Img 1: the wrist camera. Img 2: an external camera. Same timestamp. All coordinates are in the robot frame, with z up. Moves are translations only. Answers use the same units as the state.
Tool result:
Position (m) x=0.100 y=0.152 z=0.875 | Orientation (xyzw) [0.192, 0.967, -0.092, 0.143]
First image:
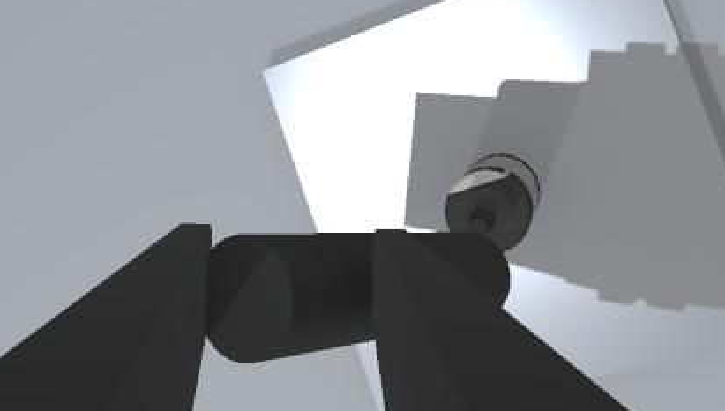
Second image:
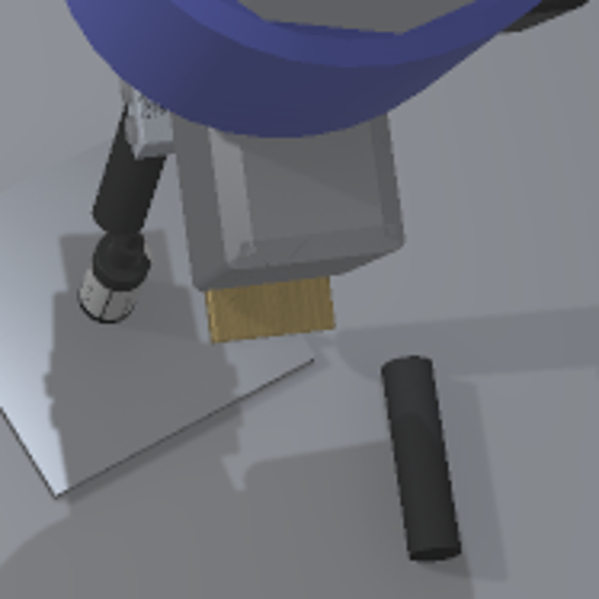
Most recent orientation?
[0.192, 0.967, -0.092, 0.143]
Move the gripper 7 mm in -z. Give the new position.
x=0.100 y=0.152 z=0.868
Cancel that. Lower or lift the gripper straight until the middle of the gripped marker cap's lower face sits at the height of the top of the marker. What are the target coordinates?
x=0.100 y=0.152 z=0.865
